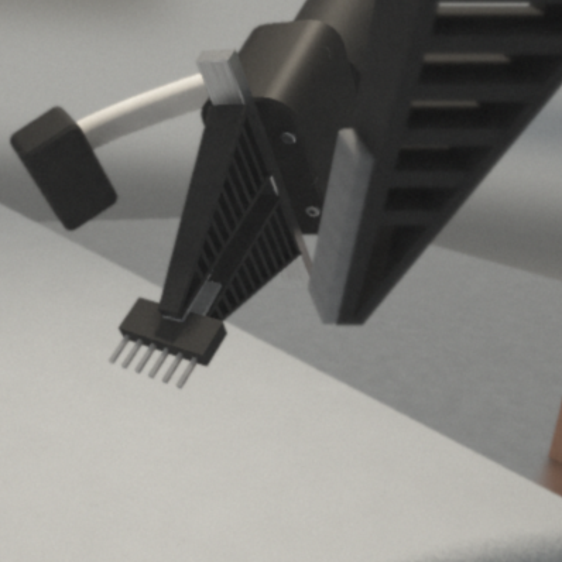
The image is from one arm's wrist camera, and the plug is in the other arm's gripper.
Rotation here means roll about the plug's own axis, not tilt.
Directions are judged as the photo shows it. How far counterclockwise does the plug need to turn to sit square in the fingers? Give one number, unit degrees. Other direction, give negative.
5
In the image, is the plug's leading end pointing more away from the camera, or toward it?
toward
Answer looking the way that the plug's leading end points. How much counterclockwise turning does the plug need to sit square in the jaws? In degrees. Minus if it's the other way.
-5
